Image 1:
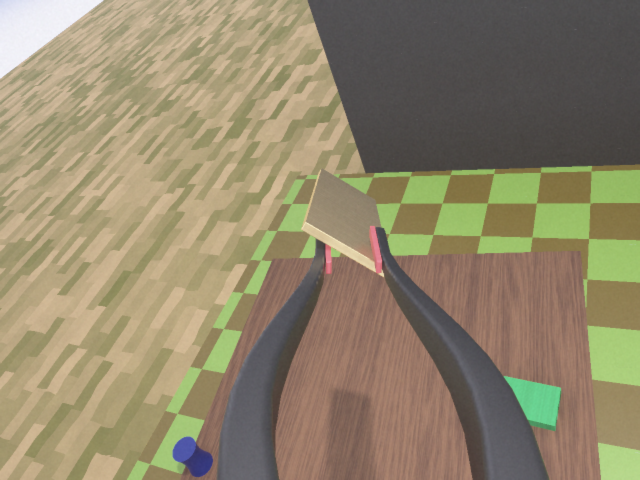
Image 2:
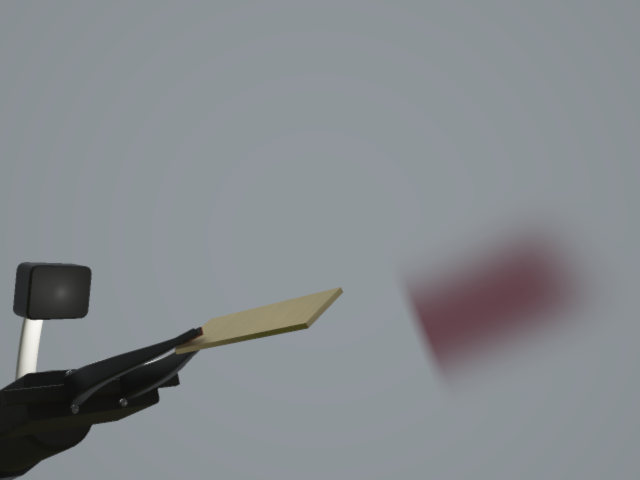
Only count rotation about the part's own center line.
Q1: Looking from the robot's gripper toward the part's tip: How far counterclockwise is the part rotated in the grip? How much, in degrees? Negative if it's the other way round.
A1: -31
